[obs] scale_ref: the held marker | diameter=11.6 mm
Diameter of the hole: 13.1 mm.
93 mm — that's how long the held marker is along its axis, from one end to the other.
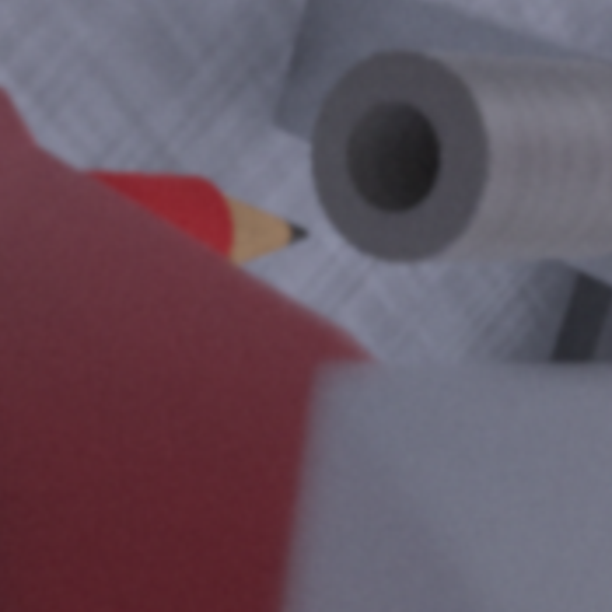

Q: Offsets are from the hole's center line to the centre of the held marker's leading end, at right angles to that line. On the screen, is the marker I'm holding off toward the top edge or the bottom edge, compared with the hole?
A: bottom
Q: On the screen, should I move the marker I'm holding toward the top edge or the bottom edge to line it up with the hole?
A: top
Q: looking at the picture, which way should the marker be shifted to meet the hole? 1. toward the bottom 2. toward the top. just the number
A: 2
